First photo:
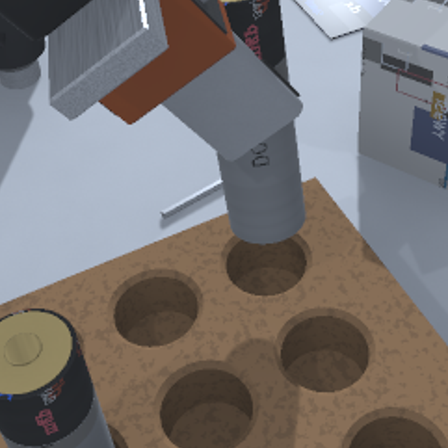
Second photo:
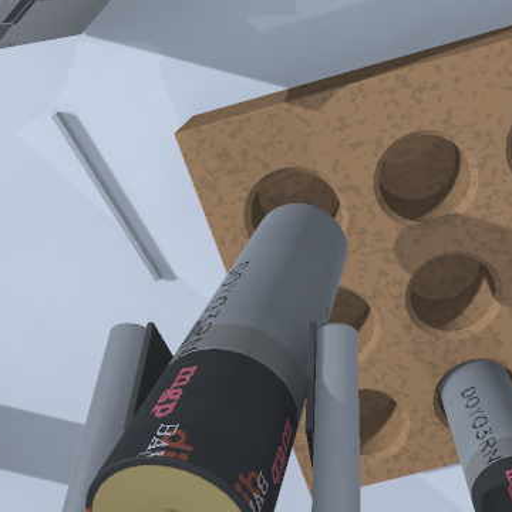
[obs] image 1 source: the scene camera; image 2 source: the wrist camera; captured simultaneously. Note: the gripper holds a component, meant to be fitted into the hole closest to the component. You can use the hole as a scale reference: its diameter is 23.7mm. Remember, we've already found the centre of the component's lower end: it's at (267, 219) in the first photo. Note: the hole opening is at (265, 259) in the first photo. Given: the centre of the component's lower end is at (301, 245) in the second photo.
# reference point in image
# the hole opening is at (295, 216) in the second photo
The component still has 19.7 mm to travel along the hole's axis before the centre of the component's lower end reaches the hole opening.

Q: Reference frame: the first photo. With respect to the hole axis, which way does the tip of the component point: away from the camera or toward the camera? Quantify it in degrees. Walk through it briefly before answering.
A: Tip at (267, 219)
50 mm back along its center line: (243, 60)
If it were straight, that would be at (259, 78)
The difference has a component of 22.1 px away from the camera
At about 2.63 px/mm, that's 22.1 / 2.63 = 8.4 mm
Its tail end leans asin(8.4 / 50) = 10° that way, so its tip points toward the camera
So: Toward, 10°

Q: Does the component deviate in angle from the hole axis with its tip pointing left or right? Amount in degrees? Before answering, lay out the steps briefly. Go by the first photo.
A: Tip at (267, 219)
50 mm back along its center line: (243, 60)
If it were straight, that would be at (259, 78)
The difference has a component of 15.3 px left
At about 4.2 px/mm, that's 15.3 / 4.2 = 3.6 mm
Its tail end leans asin(3.6 / 50) = 4° that way, so its tip points right
So: Right, 4°

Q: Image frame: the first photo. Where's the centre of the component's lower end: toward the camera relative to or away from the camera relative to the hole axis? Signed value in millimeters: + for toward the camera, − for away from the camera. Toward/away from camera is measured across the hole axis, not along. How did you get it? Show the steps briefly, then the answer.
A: The first photo: tip at (267, 219), hole at (265, 259)
The second photo: tip at (301, 245), hole at (295, 216)
Let g be the gap along the axis, d the offset away from the first photo's camera, and s the offset to the right in the first photo
s ≈ 1.3 mm
In the first photo it looks 10.8 mm out along the axis: 0.62 g + 0.78 d = 10.8
In the second photo it looks 2.0 mm across the axis (right is positive): -1.0 d + 0.02 s = 2.0
Solving: g = 19.9 mm, d = -2.0 mm
So: +2.0
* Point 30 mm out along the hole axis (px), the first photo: (261, 189)
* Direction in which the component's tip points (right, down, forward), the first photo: [0.10, 0.82, 0.56]
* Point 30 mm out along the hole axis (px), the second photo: (289, 270)
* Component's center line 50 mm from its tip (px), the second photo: (229, 404)
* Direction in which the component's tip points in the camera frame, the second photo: [0.14, -0.34, 0.93]
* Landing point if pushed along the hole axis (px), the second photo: (304, 213)
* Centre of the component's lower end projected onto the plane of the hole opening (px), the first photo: (270, 264)

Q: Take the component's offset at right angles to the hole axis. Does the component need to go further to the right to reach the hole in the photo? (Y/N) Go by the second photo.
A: N
